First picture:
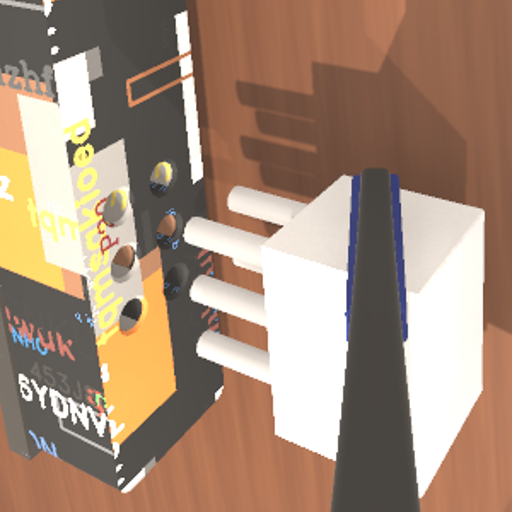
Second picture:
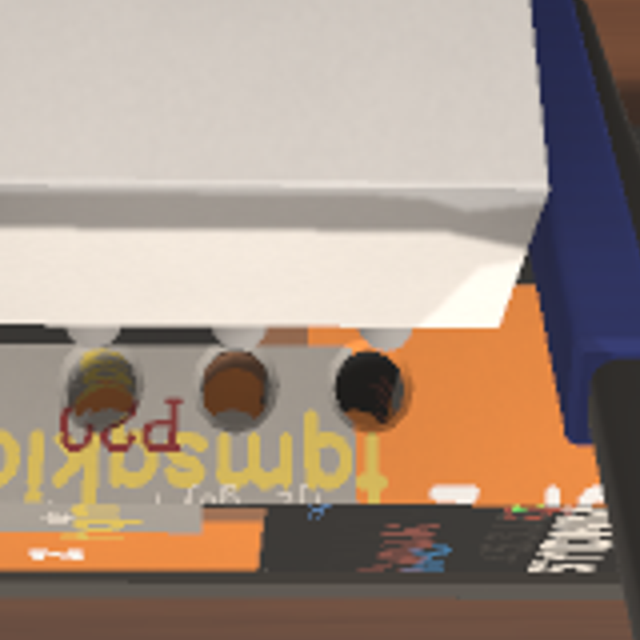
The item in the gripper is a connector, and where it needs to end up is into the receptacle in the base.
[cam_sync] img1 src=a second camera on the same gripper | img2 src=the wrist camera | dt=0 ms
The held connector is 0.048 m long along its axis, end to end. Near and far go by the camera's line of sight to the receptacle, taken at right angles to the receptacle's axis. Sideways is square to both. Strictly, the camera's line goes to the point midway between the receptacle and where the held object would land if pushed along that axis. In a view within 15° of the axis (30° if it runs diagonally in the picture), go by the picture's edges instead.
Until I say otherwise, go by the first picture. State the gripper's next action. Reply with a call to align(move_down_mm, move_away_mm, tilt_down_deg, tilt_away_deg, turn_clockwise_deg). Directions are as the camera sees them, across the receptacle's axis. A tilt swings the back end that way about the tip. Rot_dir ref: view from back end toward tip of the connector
align(0.1, -0.1, 0, 0, 0)
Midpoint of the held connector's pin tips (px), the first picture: [220, 269]
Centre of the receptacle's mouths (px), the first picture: [148, 246]
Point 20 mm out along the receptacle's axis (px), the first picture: [229, 273]
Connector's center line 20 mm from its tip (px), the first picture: [310, 300]
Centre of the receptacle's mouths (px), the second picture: [236, 312]
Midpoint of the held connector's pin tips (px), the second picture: [240, 242]
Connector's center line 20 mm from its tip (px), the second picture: [245, 152]
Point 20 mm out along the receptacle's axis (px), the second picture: [240, 235]
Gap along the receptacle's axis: 17.8 mm
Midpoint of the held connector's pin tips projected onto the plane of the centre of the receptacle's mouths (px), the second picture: [236, 310]
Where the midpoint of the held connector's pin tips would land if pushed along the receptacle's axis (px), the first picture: [149, 245]
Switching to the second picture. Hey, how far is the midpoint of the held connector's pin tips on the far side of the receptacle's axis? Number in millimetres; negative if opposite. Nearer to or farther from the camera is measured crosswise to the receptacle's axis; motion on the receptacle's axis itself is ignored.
0.1
